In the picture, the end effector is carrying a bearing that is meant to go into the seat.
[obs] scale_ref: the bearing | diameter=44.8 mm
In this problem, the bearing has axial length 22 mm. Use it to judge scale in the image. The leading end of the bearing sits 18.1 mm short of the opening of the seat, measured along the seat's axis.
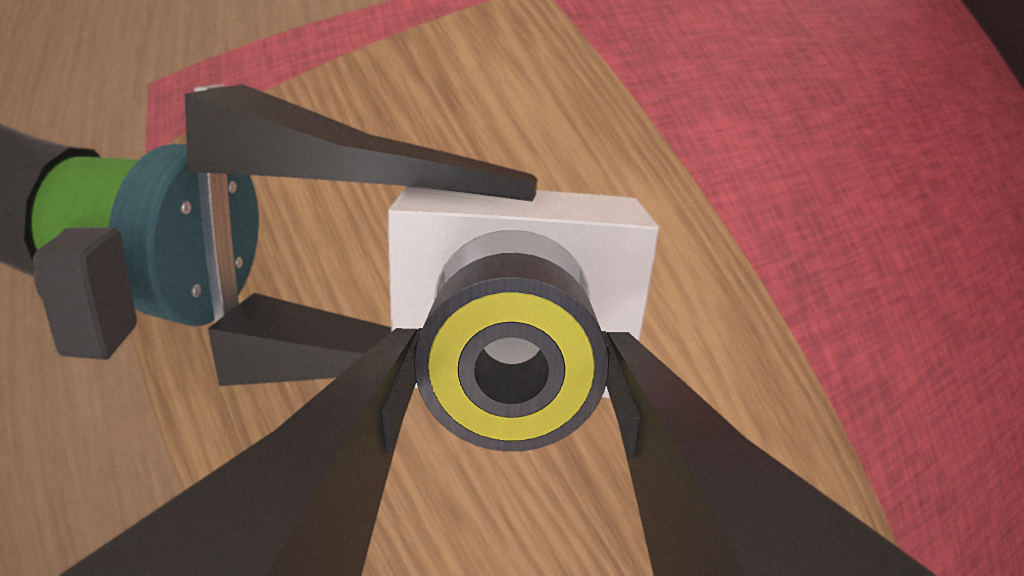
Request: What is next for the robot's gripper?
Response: Swing the bearing's back end 6.6 deg away from the viewer, pivoting on its leading end. Then push it straight in.

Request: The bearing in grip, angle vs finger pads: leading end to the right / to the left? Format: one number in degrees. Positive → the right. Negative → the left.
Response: 0.0

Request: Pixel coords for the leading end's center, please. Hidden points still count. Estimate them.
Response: [512, 334]

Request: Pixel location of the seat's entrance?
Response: [512, 304]

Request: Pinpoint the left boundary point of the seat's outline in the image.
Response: [436, 304]

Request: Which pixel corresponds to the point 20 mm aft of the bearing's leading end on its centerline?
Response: [511, 368]

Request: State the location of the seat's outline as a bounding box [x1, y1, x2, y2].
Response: [436, 232, 588, 368]

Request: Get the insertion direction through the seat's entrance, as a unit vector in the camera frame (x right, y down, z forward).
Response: [0.00, -0.41, 0.91]

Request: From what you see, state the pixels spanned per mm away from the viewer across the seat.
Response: 3.1

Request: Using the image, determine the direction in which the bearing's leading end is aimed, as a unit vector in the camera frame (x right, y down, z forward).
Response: [0.01, -0.30, 0.95]

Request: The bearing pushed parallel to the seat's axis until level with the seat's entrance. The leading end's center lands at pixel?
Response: [512, 304]

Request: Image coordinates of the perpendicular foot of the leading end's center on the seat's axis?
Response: [512, 334]
